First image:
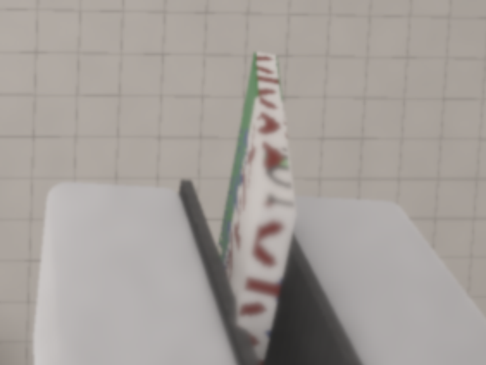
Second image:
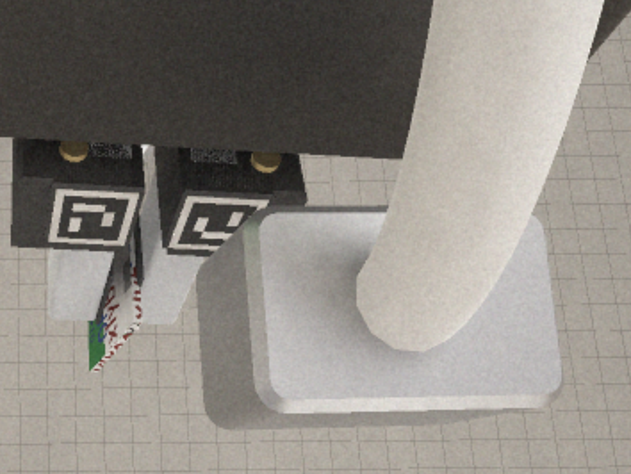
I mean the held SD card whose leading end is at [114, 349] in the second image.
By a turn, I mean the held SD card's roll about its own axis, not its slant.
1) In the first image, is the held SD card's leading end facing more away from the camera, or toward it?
Toward
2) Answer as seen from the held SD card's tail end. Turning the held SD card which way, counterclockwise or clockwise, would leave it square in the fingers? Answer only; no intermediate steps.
Clockwise
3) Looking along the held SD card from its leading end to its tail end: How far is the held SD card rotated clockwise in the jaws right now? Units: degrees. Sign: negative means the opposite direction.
+15.6
